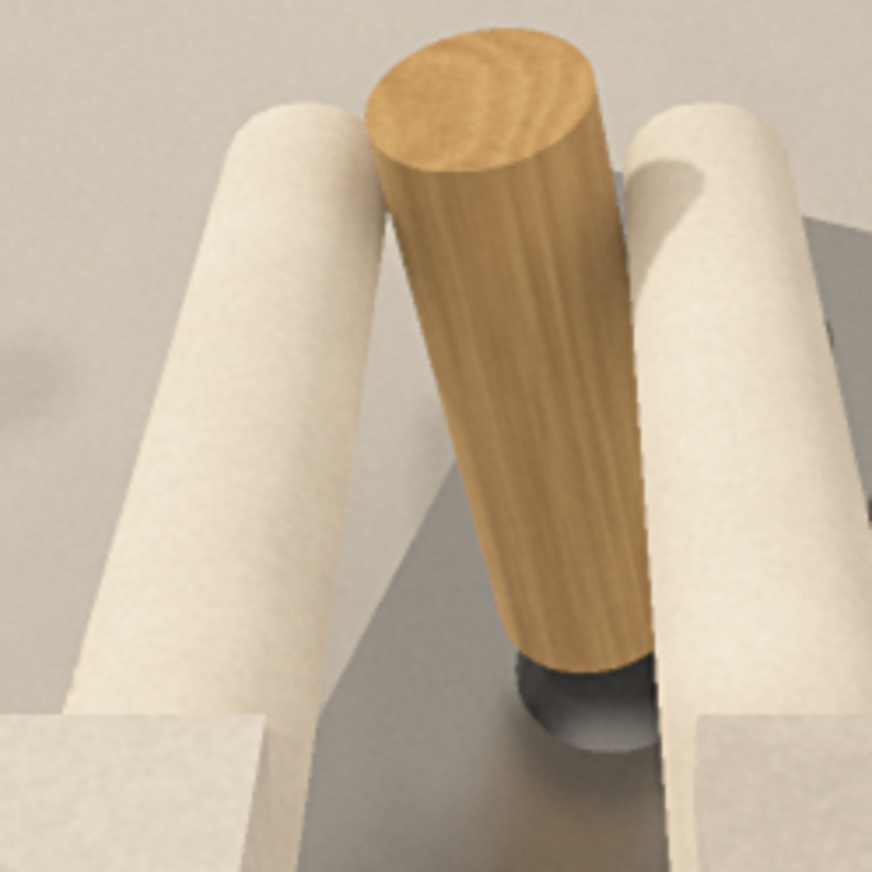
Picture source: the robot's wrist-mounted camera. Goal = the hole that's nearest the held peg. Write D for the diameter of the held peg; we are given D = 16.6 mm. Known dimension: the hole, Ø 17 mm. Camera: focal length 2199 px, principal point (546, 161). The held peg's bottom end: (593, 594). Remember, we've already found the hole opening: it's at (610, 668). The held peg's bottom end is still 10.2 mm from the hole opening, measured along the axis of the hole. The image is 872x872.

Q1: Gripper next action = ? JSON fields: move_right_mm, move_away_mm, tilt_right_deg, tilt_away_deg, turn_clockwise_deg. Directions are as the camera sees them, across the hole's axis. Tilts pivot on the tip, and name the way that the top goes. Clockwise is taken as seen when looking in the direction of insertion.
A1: {"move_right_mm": 1.3, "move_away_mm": -0.7, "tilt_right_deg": 7, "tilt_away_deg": -4, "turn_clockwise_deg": 0}
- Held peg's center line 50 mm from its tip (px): (489, 142)
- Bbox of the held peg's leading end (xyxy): [499, 520, 688, 672]
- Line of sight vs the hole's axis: 34°
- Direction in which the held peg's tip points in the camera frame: [0.16, 0.77, 0.62]
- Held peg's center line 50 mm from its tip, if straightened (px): (579, 171)
